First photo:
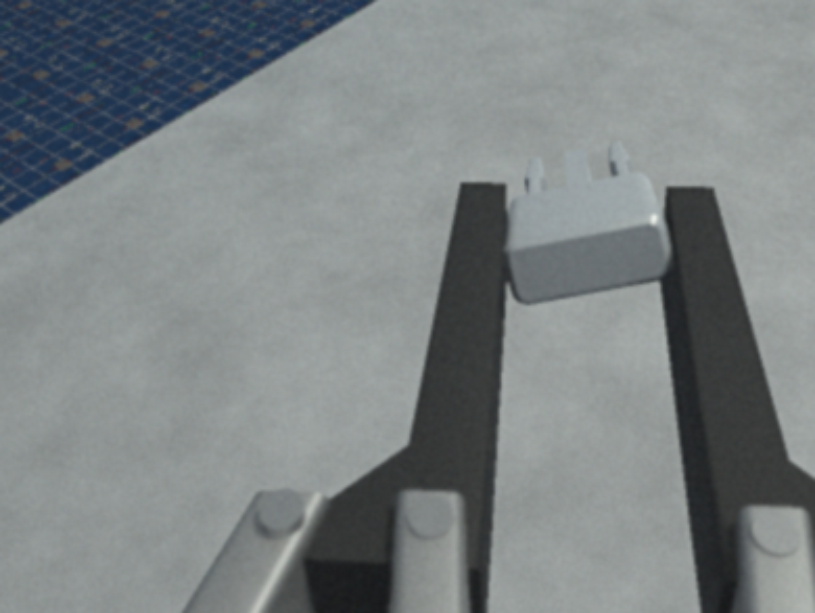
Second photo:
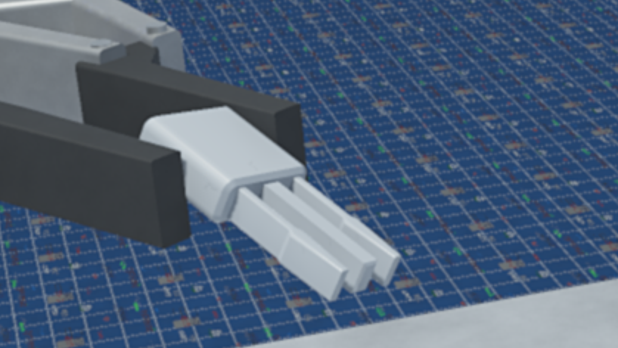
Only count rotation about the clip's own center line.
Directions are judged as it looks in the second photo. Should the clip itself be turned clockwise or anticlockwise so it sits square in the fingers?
Anticlockwise
